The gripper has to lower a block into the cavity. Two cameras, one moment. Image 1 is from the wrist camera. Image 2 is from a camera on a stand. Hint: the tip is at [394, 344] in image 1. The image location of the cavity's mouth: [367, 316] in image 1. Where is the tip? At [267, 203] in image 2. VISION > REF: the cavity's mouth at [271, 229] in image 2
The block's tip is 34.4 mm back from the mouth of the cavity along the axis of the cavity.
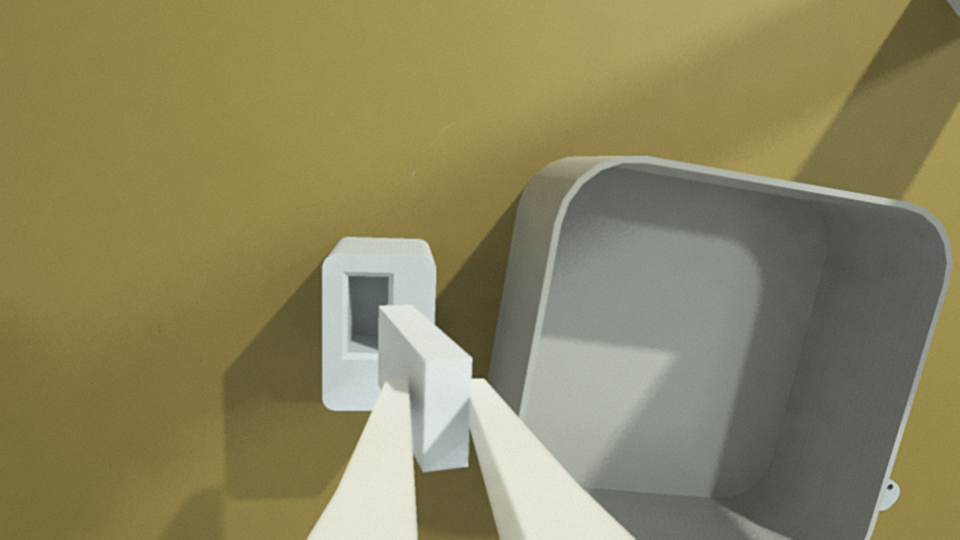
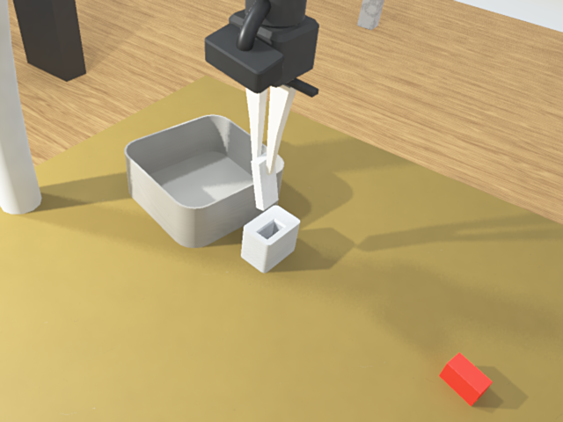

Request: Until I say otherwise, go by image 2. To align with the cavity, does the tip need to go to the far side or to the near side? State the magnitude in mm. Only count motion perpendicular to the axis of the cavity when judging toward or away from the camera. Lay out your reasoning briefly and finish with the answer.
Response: Image 2: tip at [267, 203], cavity at [271, 229]
Image 1: tip at [394, 344], cavity at [367, 316]
Let g be the gap along the axis, d the offset away from image 2's camera, and s the offset to the right in image 2
s ≈ -8.7 mm
In image 2 it looks 29.2 mm out along the axis: 0.72 g + 0.69 d + 0.01 s = 29.2
In image 1 it looks 10.7 mm across the axis (right is positive): 0.72 d - 0.69 s = 10.7
Solving: g = 34.4 mm, d = 6.5 mm
So: 6.5 mm to the near side

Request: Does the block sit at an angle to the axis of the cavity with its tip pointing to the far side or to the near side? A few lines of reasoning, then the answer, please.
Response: Tip at [267, 203]
50 mm back along its center line: [264, 168]
If it were straight, that would be at [272, 170]
The difference has a component of 2.0 px to the far side
At about 0.54 px/mm, that's 2.0 / 0.54 = 3.7 mm
Its tail end leans asin(3.7 / 50) = 4° that way, so its tip points to the near side
So: Near side

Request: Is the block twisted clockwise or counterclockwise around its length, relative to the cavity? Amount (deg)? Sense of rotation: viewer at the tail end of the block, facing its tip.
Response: 0°

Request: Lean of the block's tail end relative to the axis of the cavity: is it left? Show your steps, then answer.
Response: Tip at [267, 203]
50 mm back along its center line: [264, 168]
If it were straight, that would be at [272, 170]
The difference has a component of 8.4 px left
At about 0.89 px/mm, that's 8.4 / 0.89 = 9.4 mm
Its tail end leans asin(9.4 / 50) = 11° that way, so its tip points right
So: Yes
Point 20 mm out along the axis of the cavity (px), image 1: [364, 331]
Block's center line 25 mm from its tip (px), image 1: [411, 366]
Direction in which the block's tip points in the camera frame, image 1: [-0.32, -0.14, 0.94]
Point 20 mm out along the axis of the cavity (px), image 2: [272, 217]
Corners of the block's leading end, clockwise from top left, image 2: [256, 207], [271, 196], [278, 199], [263, 210]
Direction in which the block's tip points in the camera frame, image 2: [0.07, 0.81, 0.59]
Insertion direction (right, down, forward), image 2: [-0.12, 0.74, 0.66]
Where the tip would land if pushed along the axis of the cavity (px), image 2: [264, 224]
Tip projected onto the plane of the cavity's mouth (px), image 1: [395, 317]
